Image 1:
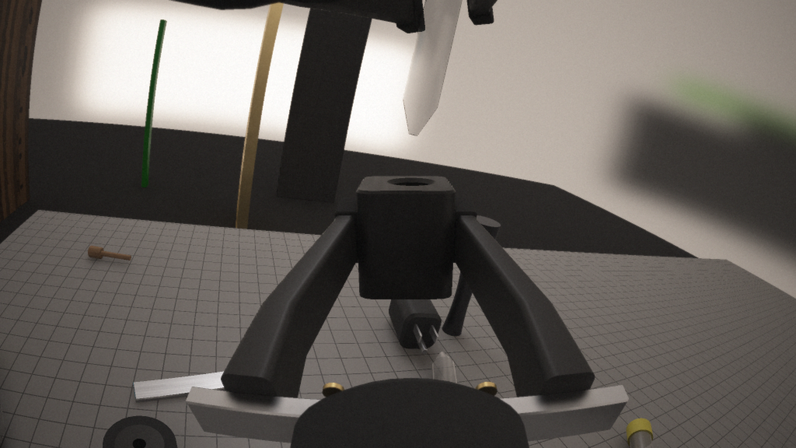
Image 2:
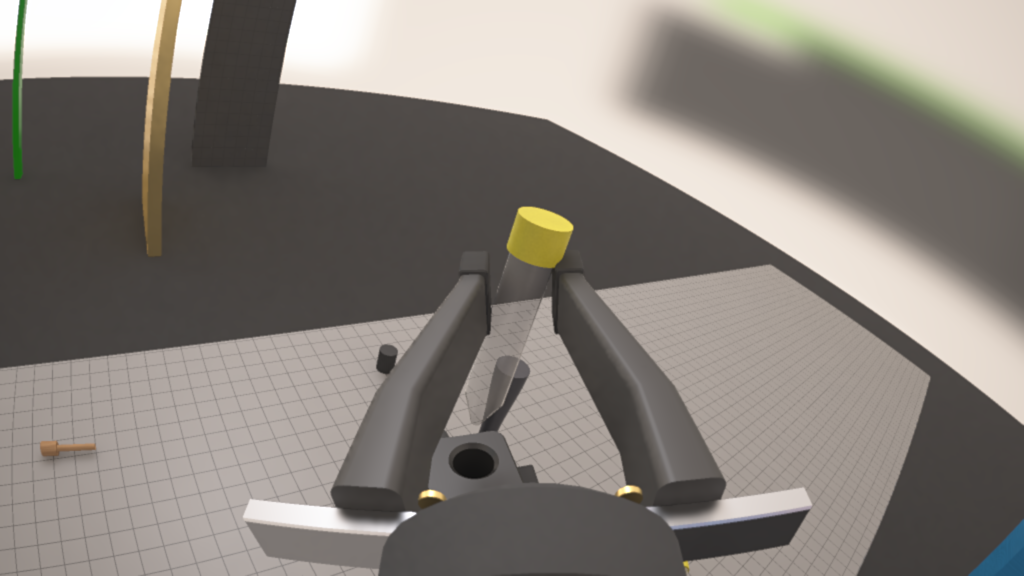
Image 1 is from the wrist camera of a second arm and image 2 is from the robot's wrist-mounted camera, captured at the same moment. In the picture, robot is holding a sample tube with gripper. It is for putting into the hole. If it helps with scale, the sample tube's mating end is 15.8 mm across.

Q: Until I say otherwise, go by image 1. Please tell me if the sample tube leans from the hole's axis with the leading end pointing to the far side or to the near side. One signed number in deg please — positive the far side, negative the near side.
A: 1
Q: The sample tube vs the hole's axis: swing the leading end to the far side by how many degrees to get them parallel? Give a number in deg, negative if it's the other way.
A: -1
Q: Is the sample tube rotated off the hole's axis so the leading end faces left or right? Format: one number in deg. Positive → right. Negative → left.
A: -12
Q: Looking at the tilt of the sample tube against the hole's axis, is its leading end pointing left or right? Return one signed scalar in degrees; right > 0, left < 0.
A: -12
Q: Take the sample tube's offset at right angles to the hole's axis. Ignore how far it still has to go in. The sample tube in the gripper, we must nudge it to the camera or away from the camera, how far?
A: To the camera, 2.4 mm.
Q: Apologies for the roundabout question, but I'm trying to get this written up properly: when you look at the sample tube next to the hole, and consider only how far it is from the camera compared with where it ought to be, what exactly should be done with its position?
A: Move it closer to the camera
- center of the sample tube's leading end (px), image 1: [413, 134]
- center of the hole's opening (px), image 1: [411, 181]
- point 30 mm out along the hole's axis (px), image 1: [411, 113]
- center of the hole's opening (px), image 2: [473, 460]
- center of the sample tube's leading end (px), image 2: [475, 422]
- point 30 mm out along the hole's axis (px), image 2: [476, 409]
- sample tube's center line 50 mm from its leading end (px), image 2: [510, 321]
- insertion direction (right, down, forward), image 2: [-0.08, 0.88, 0.47]
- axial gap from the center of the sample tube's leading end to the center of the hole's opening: 20.6 mm
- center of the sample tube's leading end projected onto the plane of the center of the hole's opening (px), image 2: [473, 456]
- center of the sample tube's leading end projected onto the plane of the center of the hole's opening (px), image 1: [412, 180]
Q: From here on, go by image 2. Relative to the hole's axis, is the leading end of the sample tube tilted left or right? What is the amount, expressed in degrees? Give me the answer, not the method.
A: left, 12°
